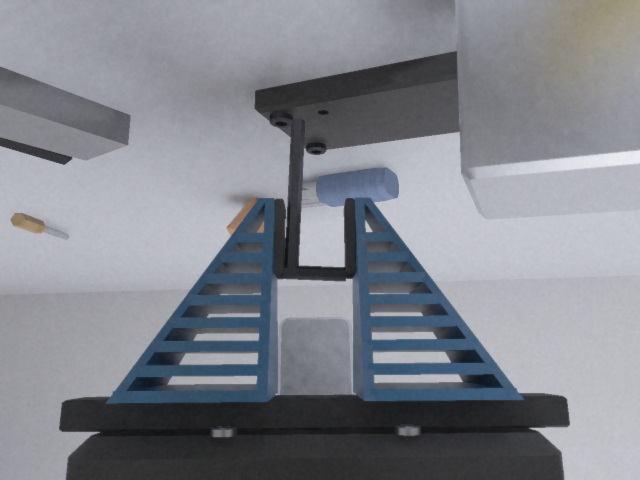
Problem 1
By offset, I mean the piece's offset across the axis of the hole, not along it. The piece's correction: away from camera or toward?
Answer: Away from the camera.

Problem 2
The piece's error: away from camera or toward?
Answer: Toward the camera.

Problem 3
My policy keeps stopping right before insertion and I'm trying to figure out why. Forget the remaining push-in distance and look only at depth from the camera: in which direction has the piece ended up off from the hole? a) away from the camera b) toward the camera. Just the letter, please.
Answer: b

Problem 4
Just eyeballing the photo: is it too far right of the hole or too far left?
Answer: It's too far left.

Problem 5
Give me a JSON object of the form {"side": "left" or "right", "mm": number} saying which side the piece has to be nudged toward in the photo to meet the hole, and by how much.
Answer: {"side": "right", "mm": 6.1}

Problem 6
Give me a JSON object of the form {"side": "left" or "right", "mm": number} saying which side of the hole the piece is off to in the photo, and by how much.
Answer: {"side": "left", "mm": 6.1}

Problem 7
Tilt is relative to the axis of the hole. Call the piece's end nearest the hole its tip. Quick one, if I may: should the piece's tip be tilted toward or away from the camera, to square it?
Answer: Away

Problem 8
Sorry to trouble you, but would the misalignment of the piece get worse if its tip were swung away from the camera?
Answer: No

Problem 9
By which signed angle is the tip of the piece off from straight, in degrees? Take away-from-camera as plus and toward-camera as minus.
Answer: -4°
